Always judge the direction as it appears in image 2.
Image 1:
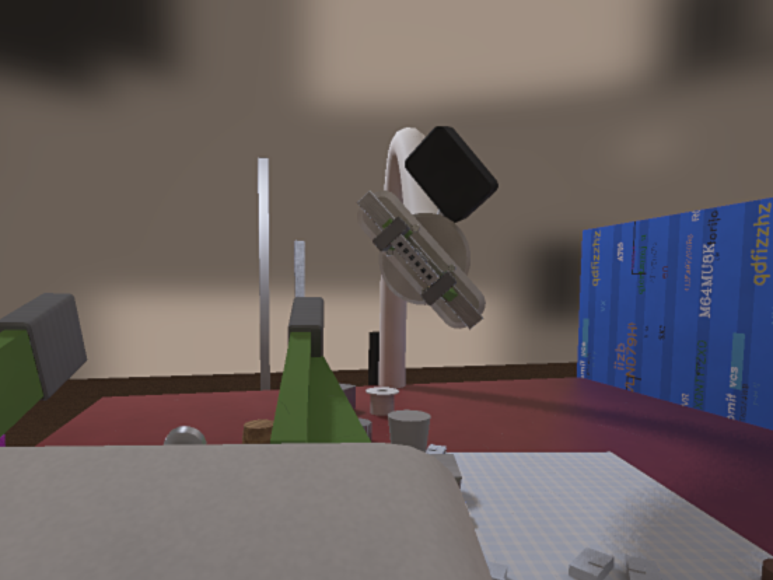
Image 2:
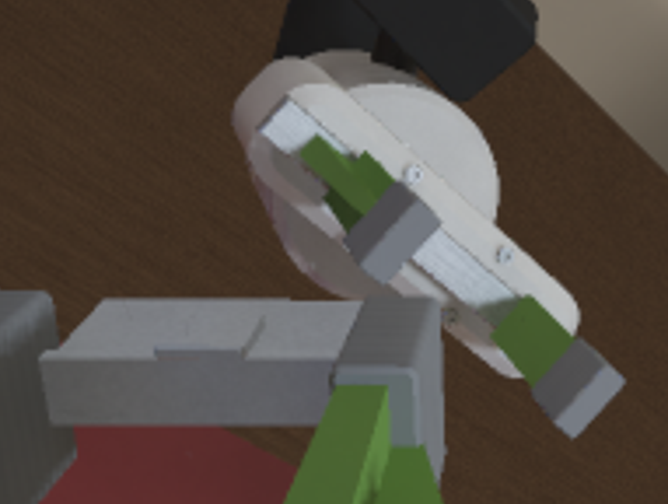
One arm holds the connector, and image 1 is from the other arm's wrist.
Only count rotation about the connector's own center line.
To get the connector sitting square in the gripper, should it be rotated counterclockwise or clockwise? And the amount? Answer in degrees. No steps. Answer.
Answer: 0°
